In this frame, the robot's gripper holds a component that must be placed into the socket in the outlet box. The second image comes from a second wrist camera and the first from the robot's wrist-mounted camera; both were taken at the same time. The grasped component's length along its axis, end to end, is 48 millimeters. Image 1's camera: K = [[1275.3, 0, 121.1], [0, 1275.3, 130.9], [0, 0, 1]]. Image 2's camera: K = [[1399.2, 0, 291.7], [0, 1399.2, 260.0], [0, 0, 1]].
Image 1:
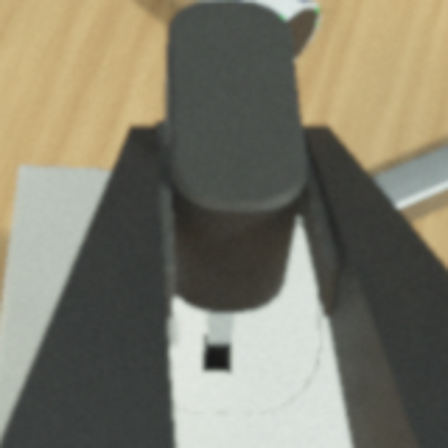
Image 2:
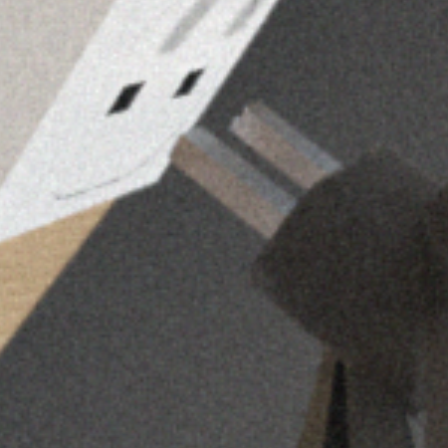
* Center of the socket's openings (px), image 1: [217, 297]
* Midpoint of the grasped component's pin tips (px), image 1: [215, 270]
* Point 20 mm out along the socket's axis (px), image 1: [225, 235]
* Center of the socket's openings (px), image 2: [159, 90]
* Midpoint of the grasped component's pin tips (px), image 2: [214, 126]
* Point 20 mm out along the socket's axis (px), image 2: [268, 177]
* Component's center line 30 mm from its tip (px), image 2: [382, 259]
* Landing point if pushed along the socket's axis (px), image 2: [162, 84]
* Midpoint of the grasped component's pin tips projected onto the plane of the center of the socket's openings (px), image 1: [212, 298]
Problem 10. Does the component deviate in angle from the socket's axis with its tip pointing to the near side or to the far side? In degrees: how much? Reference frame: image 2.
0°
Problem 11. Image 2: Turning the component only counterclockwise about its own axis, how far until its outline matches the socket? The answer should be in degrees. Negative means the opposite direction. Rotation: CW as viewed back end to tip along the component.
-3
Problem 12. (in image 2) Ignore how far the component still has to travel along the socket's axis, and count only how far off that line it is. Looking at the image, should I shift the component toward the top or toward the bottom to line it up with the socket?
Shift it toward the bottom of the image.
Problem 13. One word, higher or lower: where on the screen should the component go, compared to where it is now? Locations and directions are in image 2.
lower
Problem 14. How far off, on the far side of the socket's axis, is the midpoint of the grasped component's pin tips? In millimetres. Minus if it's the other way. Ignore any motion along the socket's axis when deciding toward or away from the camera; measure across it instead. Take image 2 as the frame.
-0.6
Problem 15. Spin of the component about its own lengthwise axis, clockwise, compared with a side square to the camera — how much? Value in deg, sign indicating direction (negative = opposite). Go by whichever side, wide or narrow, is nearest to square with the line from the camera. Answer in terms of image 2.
-22
